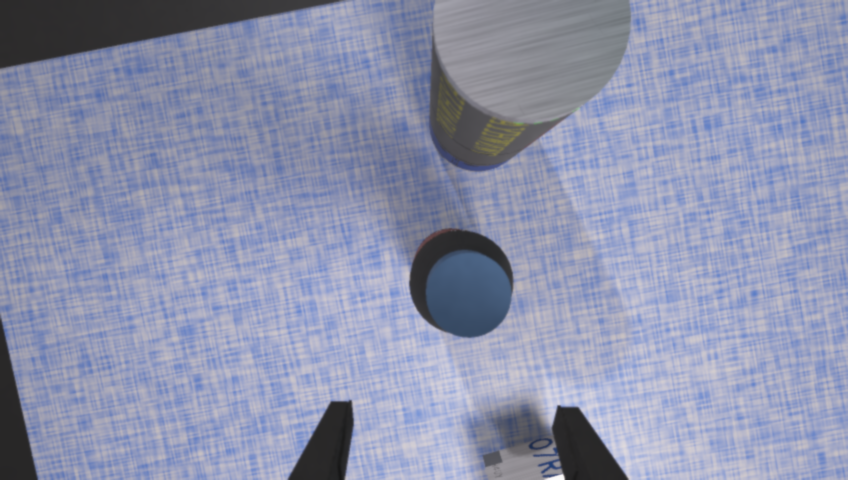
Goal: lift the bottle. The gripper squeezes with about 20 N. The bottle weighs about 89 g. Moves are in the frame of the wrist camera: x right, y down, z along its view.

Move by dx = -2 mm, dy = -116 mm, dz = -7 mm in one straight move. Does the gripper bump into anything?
Yes

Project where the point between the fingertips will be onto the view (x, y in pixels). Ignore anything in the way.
[446, 20]

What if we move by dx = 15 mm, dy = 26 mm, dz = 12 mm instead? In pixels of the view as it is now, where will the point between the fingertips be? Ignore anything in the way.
[498, 477]
